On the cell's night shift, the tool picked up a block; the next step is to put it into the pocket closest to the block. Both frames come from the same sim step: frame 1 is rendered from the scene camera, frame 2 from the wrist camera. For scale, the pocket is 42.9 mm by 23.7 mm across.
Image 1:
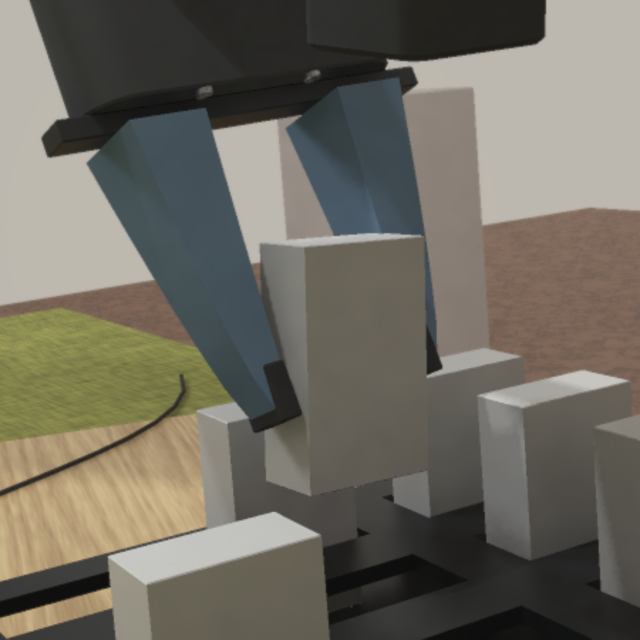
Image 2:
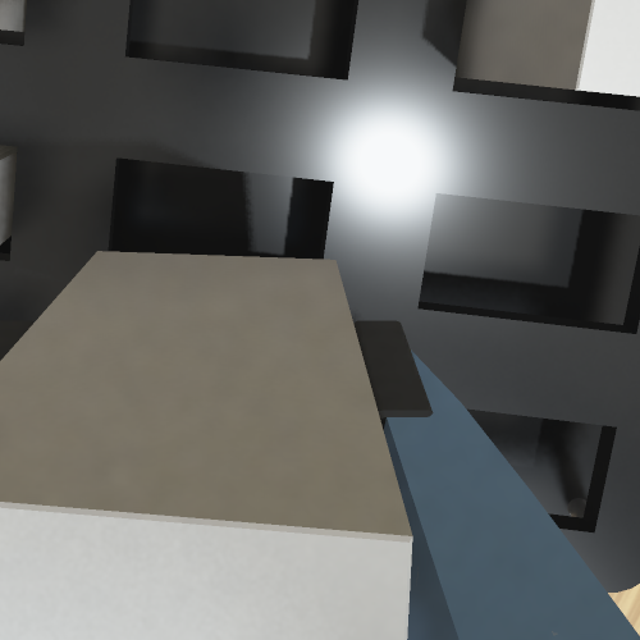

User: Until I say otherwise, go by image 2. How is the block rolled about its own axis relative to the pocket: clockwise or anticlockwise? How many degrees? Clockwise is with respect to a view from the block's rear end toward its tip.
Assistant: anticlockwise, 6 degrees
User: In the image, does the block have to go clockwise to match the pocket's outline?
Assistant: Yes.
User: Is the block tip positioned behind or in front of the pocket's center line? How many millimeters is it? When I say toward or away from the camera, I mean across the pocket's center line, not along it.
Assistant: behind, 6.1 mm
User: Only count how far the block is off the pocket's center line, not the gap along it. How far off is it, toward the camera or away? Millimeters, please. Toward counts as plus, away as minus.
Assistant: -6.1 mm
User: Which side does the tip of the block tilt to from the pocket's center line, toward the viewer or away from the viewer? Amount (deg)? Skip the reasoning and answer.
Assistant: toward, 1 degree
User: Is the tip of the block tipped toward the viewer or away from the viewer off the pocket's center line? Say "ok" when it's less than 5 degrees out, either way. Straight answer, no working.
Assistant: ok
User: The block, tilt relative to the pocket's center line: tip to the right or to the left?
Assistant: right
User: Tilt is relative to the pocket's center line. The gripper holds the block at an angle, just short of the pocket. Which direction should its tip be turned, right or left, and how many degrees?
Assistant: Left, 4 degrees
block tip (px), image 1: (348, 476)
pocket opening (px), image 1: (370, 588)
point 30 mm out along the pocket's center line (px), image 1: (362, 471)
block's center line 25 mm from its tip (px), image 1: (345, 377)
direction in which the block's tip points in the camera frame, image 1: [0.03, 1.00, 0.07]
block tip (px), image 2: (214, 310)
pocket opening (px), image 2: (218, 228)
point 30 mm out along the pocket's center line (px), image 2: (215, 278)
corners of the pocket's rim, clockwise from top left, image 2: (116, 157), (334, 181), (318, 297), (106, 272)
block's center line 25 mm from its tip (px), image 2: (195, 388)
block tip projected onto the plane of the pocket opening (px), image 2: (216, 257)
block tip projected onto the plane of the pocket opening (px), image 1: (355, 581)
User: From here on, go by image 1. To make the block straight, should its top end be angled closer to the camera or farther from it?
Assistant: It should be angled closer to the camera.
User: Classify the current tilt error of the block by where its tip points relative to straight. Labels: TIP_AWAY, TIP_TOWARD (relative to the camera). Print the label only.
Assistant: TIP_TOWARD
